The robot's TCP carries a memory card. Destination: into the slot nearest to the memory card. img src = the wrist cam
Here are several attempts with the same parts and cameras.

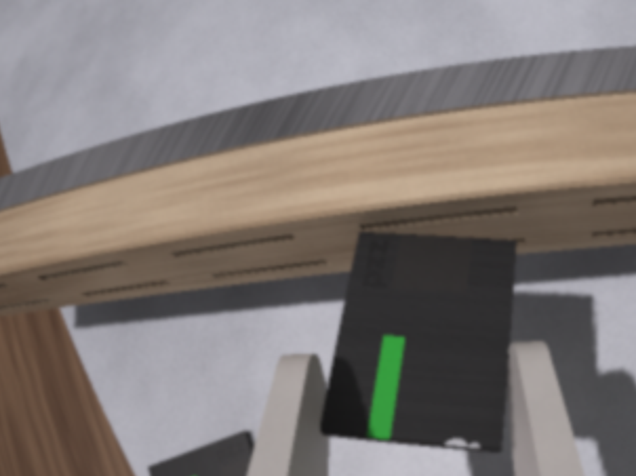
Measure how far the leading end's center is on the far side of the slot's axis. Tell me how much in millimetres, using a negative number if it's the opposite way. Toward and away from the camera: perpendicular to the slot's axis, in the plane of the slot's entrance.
-0.3

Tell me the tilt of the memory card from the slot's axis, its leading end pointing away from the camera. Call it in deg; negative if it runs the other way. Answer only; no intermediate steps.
+14.5
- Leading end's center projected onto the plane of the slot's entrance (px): (436, 217)

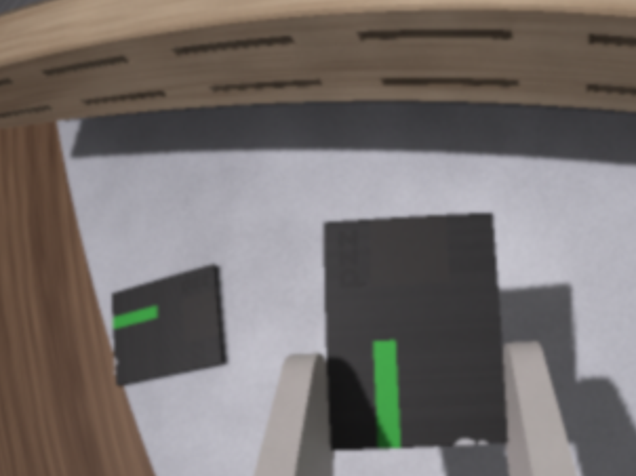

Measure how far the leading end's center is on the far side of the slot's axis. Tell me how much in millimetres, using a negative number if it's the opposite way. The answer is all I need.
+2.3

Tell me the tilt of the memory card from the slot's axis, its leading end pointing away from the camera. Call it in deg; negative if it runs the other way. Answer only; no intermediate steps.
-0.8
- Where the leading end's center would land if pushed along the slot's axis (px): (435, 43)

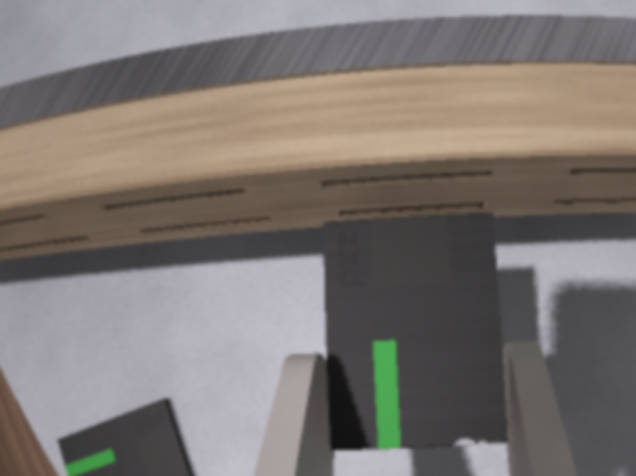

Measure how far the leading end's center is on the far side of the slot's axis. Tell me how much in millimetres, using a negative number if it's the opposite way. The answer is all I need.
0.0

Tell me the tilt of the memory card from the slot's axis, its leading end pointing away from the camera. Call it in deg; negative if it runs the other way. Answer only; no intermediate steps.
0.0
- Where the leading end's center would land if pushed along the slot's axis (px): (406, 178)
